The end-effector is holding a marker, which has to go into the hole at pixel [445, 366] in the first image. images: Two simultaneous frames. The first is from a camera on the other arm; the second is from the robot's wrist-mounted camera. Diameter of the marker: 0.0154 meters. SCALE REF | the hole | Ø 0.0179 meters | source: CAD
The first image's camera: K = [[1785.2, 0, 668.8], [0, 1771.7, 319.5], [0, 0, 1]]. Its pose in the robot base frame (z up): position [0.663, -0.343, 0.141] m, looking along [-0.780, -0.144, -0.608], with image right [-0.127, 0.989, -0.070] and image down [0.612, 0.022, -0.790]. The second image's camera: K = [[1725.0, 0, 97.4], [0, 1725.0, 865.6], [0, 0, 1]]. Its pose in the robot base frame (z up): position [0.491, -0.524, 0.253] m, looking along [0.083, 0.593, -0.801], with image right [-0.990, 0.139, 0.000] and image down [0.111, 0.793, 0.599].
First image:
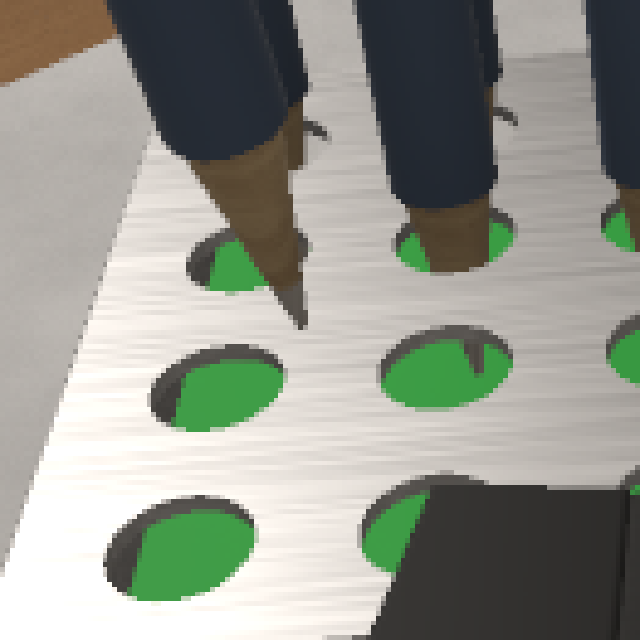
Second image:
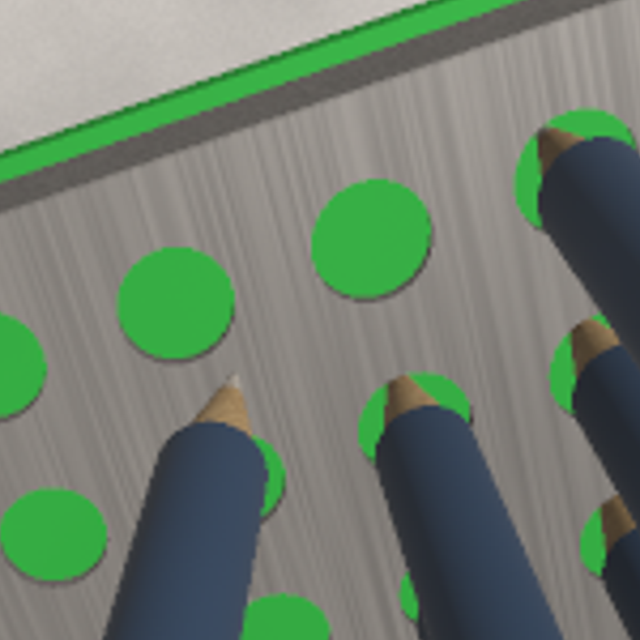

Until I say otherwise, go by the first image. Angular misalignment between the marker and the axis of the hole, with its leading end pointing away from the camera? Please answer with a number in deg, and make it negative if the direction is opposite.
7
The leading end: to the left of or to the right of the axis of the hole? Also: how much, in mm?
17 mm left
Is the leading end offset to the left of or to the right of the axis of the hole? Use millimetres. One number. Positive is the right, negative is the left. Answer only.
-17
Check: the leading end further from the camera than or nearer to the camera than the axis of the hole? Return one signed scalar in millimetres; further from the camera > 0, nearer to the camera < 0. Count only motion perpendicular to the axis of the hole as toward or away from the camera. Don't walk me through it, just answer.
9
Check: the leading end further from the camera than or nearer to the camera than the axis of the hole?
Further
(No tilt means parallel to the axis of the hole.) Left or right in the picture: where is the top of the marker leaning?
Left
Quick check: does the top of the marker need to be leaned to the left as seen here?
No.
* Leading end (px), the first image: (302, 324)
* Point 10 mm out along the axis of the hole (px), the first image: (433, 306)
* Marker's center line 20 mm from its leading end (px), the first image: (261, 214)
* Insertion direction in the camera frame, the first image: [0.07, 0.79, 0.61]
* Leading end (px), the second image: (233, 378)
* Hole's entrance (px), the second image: (230, 484)
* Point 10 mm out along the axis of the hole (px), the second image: (234, 511)
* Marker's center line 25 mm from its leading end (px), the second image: (218, 444)
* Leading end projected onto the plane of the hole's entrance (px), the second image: (231, 366)
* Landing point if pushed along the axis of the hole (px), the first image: (309, 353)
